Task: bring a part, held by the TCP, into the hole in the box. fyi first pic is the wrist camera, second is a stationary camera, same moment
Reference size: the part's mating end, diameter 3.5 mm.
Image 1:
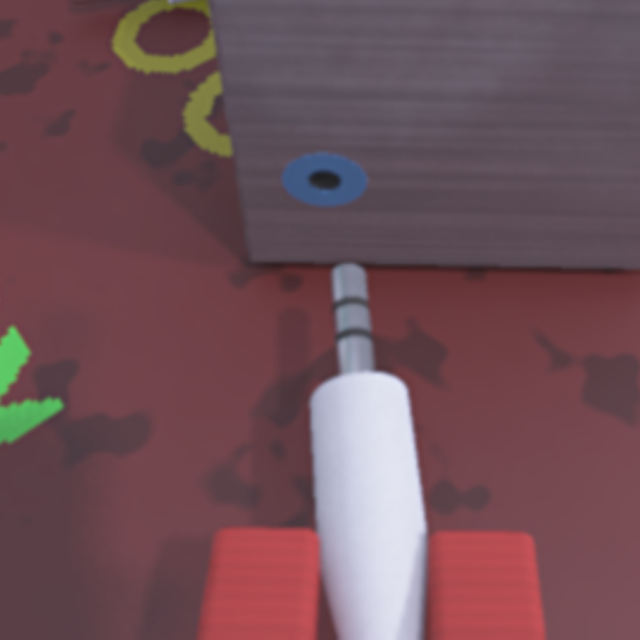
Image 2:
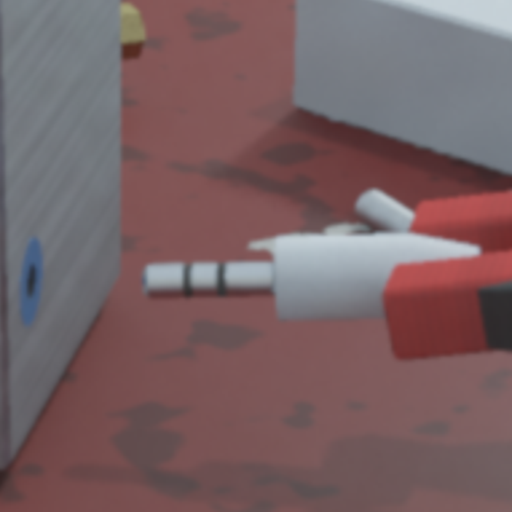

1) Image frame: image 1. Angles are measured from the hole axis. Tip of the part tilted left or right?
Left
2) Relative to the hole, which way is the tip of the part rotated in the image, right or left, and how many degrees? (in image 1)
Left, 7 degrees
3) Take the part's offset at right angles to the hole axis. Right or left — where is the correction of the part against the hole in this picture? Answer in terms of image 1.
Left
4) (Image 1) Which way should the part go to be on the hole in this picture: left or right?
left
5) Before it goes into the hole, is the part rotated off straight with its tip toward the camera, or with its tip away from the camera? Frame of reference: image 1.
It's rotated with its tip away from the camera.
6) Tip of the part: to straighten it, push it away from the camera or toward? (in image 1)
Toward
